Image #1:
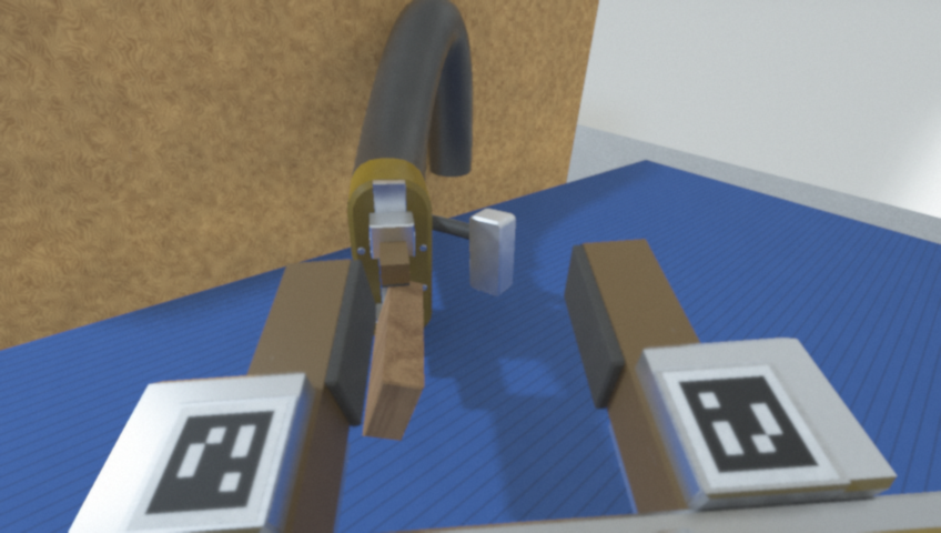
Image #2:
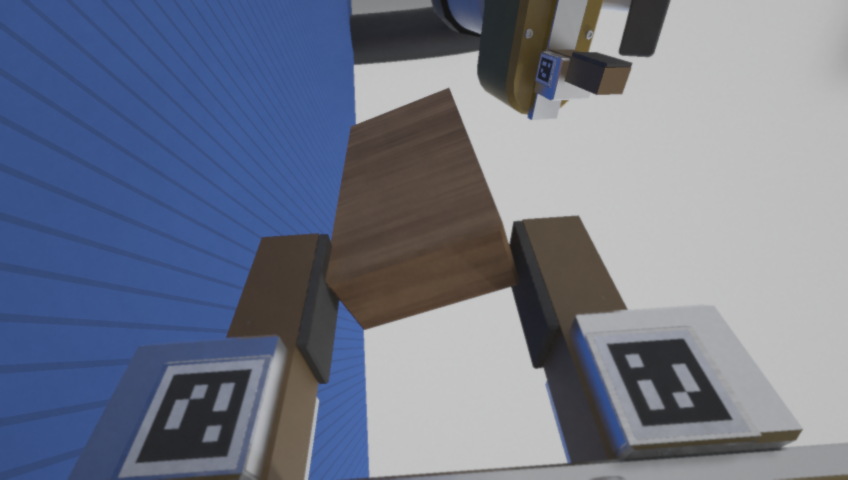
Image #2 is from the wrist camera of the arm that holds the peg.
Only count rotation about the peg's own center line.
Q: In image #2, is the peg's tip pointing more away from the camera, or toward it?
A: Away
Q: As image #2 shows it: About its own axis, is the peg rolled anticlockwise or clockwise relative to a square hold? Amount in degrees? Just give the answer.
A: 17° anticlockwise
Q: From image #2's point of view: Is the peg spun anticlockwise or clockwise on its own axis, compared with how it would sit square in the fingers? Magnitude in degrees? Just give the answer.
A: 17° anticlockwise
